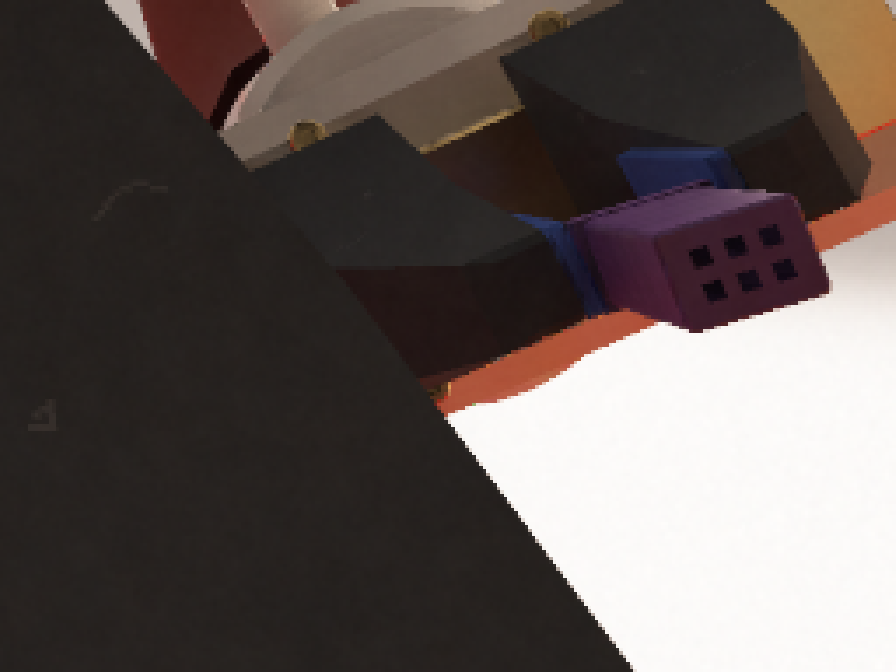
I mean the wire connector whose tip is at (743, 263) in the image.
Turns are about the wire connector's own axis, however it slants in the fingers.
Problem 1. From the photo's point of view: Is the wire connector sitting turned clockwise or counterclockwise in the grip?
clockwise
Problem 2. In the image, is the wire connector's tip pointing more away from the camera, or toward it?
toward
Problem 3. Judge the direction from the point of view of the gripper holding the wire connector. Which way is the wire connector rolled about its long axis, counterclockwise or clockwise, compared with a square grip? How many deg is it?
counterclockwise, 7°
